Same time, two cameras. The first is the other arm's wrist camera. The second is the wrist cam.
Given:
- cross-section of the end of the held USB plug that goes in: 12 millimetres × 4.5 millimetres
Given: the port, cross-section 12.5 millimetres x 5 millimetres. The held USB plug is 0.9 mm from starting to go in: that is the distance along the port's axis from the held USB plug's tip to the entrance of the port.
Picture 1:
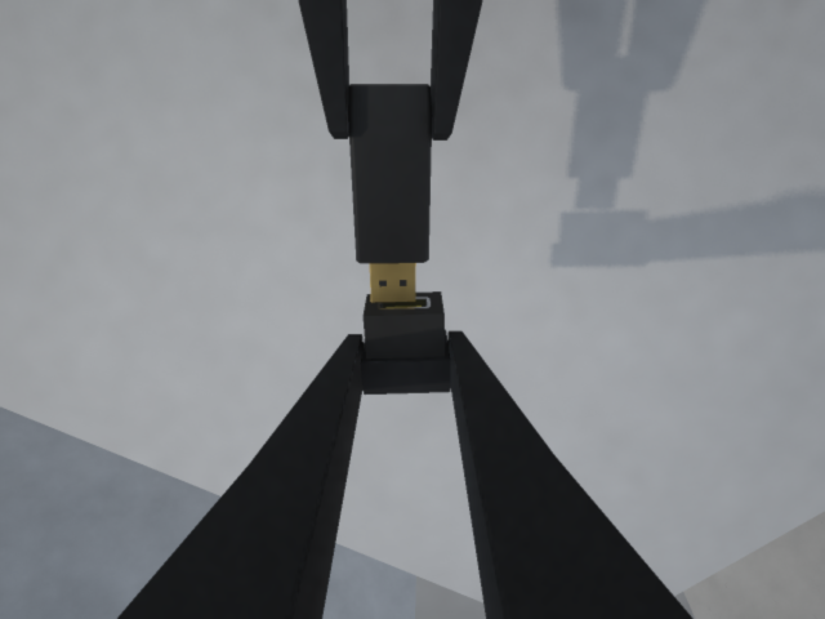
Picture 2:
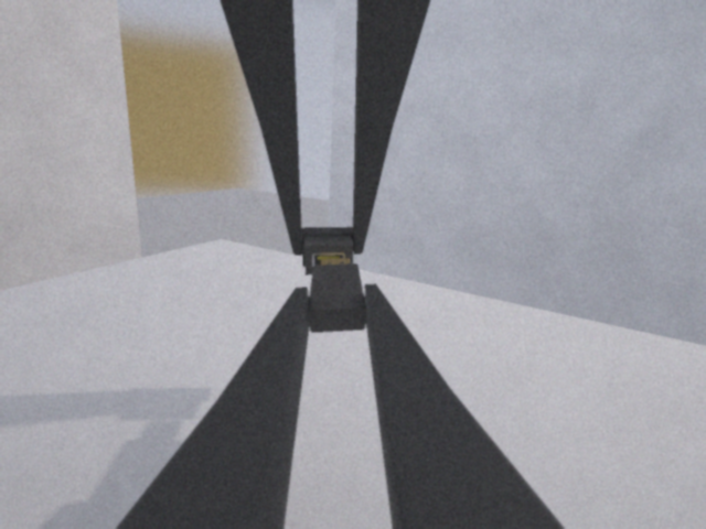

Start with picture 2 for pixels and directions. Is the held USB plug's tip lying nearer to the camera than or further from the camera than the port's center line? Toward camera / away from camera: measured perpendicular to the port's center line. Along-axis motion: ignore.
Further

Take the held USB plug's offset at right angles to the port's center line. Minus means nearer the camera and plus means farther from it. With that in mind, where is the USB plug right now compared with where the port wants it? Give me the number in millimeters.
+1.5 mm
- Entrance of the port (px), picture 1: [403, 303]
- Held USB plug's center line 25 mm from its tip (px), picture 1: [391, 208]

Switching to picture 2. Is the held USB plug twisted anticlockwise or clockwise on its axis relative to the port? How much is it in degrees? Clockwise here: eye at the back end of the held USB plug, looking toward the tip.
2° anticlockwise
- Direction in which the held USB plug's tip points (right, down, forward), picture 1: [-0.01, 0.89, 0.46]
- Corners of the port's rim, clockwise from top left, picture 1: [381, 299], [426, 298], [427, 306], [380, 308]
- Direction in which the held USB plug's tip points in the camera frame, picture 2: [-0.05, -0.32, 0.95]
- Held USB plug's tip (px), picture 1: [393, 298]
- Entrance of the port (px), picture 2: [328, 260]
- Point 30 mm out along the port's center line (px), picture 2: [331, 289]

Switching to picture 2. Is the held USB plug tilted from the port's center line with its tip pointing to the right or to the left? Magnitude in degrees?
2° right

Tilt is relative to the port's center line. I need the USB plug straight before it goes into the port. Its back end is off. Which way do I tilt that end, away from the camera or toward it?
Away from the camera.
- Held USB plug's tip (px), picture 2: [335, 263]
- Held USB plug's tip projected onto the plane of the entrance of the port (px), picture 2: [335, 262]
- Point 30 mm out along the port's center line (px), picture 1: [399, 192]
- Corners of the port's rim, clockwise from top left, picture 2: [314, 255], [343, 254], [343, 265], [314, 266]

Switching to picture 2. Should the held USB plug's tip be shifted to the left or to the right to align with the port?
Left

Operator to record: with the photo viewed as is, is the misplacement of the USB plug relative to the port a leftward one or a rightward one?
Rightward
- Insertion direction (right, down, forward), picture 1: [0.03, 0.90, 0.44]
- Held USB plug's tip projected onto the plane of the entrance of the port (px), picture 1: [393, 301]
